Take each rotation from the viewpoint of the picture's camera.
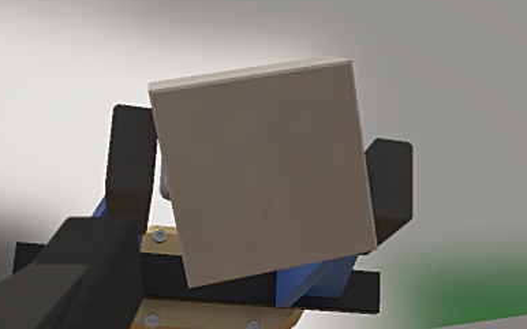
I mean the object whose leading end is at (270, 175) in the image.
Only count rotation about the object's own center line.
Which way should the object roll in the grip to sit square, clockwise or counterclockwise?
clockwise

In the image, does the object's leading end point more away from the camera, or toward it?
toward
